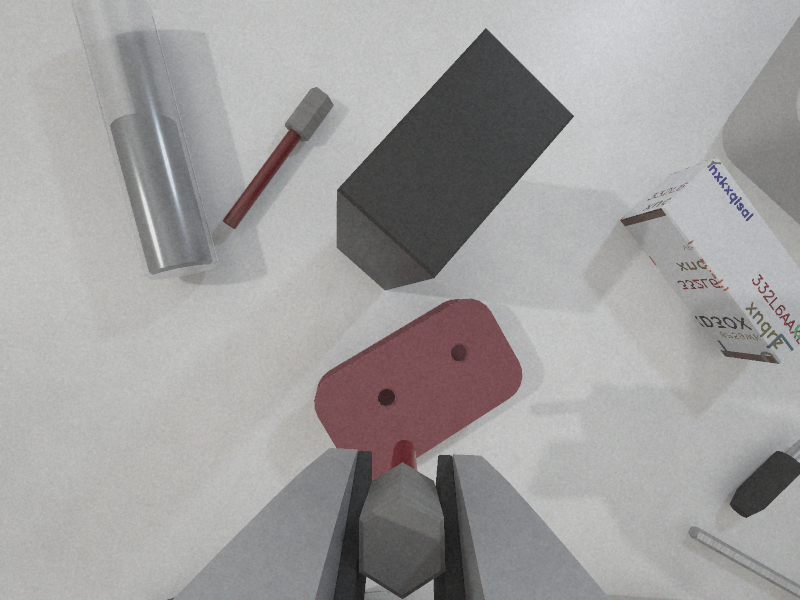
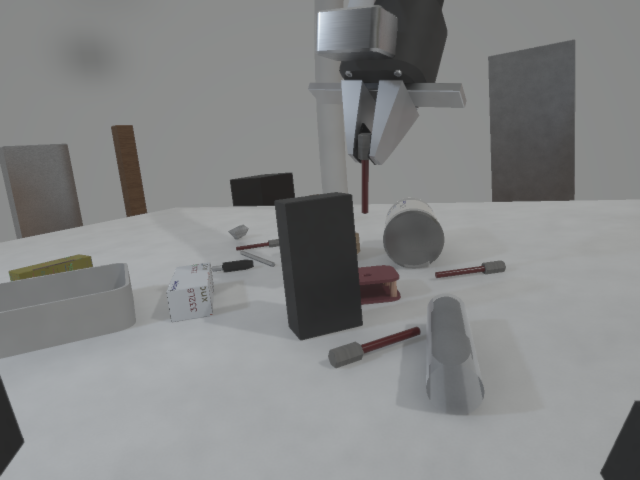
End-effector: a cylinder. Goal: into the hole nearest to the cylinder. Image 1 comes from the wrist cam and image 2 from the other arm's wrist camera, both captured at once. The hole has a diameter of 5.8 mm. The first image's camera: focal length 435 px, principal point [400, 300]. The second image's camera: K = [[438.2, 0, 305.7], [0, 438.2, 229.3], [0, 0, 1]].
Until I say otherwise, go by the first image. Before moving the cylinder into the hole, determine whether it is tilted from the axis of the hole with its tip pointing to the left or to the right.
Right

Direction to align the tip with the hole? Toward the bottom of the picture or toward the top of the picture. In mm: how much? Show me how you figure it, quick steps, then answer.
Tip at [404, 450], hole at [386, 398]
Gap along the axis ≈ 45.4 mm
Pushed straight in, it lands at [382, 403]
Its miss has a component of 5.4 px toward the bottom of the picture
Scale that way ≈ 3.07 px/mm
Offset = 5.4 / 3.07 = 1.8 mm
Final answer: 1.8 mm up

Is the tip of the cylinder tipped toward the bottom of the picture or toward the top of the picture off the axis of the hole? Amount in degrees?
10° down
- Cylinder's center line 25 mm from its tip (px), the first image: [403, 475]
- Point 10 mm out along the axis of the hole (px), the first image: [390, 405]
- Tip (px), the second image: [365, 212]
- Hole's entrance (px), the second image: [367, 274]
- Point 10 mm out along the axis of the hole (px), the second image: [366, 261]
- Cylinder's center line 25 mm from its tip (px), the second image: [365, 178]
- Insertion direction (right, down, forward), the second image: [0.10, 0.98, 0.17]
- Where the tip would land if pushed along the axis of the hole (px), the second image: [369, 274]

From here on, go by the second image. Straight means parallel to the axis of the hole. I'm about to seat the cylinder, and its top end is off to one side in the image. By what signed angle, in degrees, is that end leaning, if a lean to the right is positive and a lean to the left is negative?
4°

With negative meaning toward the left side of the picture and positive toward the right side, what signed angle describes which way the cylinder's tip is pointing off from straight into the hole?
-4°
